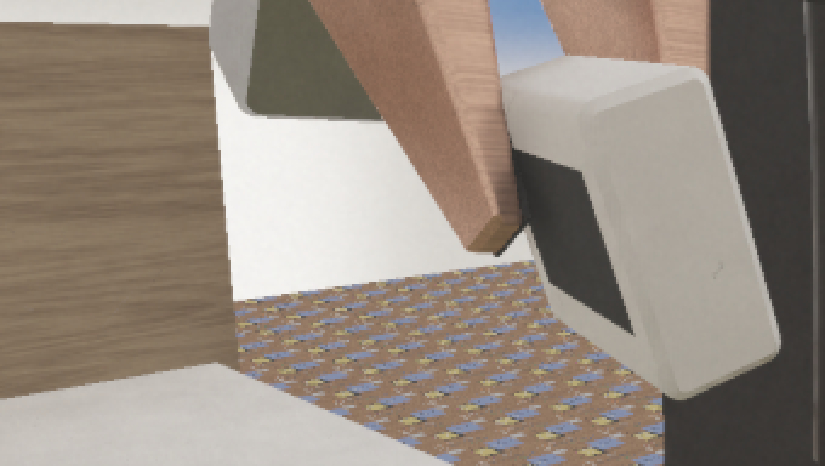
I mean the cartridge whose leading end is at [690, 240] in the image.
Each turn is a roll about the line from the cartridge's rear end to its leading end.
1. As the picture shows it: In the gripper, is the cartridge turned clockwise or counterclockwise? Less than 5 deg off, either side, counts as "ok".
Counterclockwise

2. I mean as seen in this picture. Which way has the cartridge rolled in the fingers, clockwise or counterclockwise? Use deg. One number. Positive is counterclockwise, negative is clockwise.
22.6

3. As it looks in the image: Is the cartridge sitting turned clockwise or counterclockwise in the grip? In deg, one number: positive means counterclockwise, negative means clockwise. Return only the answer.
22.6

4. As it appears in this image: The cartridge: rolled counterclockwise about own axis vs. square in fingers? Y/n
Yes
